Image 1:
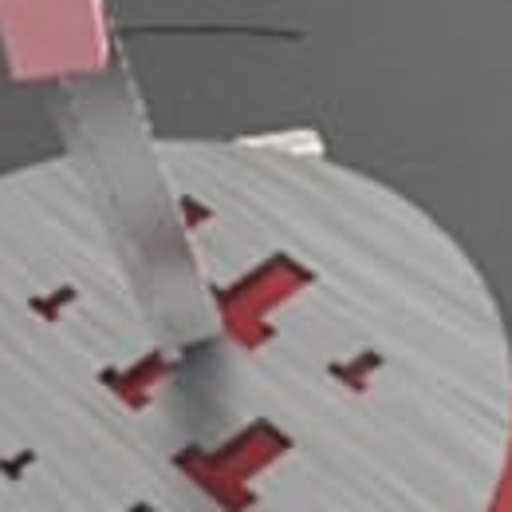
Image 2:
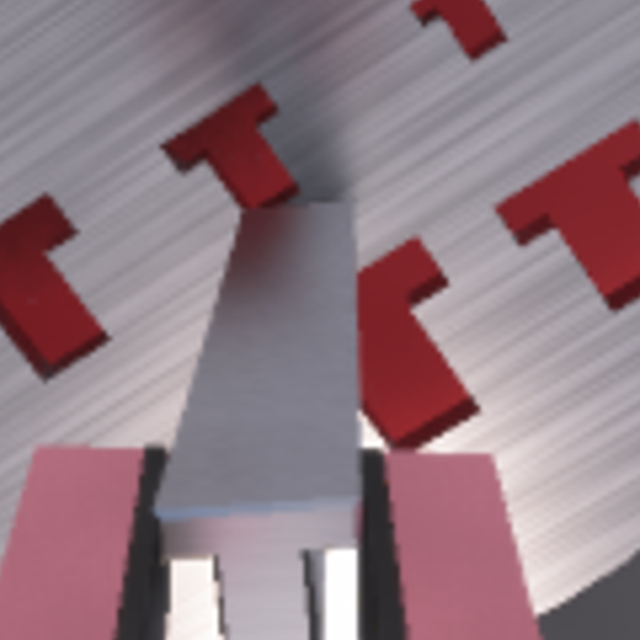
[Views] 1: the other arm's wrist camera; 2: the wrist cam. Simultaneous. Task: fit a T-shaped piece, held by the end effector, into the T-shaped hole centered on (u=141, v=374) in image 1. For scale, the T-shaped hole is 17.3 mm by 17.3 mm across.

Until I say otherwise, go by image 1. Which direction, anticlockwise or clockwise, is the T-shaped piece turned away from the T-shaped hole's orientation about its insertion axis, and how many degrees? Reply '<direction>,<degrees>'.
clockwise,29
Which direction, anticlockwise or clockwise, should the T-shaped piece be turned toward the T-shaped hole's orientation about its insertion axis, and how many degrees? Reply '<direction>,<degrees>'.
anticlockwise,29
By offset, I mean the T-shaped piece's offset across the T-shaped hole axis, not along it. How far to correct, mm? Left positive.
15 mm
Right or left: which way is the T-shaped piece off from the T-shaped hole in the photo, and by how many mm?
Right, 15 mm
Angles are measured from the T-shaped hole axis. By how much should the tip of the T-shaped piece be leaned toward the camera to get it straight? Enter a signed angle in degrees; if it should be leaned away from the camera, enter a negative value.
2°
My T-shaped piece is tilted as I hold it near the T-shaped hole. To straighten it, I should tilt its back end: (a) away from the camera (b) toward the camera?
a
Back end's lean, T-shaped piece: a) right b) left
b
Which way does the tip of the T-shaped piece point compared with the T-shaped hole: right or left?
Right
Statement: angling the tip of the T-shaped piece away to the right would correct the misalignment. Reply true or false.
false
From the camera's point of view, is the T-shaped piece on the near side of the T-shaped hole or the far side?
The far side.
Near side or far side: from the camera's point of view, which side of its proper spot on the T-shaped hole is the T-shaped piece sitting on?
Far side
